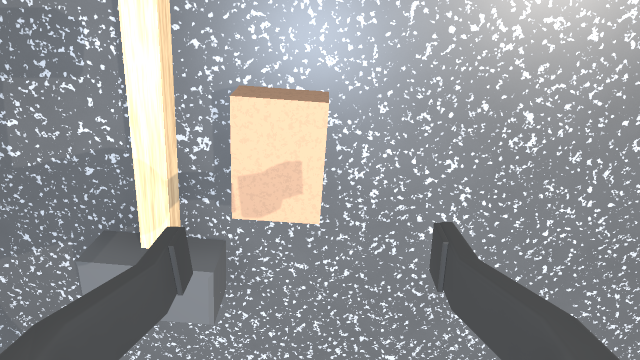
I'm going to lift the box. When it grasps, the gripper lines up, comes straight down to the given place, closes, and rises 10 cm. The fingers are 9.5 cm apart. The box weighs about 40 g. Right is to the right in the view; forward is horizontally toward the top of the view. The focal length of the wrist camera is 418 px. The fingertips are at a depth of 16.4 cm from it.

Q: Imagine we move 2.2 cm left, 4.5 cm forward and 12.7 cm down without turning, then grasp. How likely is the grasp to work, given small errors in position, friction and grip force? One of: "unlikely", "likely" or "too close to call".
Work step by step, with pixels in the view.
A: Open fingertips: (205, 76) and (356, 72)
Their height above the table: 1.3 cm
Way in: clear.
The fingers overlap it by 1.8 cm from their tips.
They only catch its edge, so the first finger pushes it aside.
Answer: unlikely

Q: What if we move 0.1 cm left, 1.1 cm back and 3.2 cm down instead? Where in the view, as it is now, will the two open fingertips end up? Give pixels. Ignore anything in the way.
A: (211, 233) and (411, 229)

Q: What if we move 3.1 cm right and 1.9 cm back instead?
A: (269, 289) and (501, 286)
